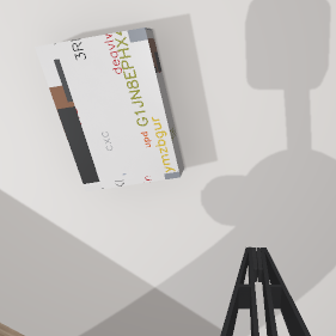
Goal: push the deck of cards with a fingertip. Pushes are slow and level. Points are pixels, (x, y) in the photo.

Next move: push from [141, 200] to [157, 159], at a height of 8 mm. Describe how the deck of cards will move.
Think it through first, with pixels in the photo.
In the photo, it goes mostly up.
The center of mass is at [117, 114].
The push's line passes right of the center of mass.
Pushing up, right of the center of mass, turns it counterclockwise.
Answer: It slides, and turns counterclockwise by about 10° (seen from above).
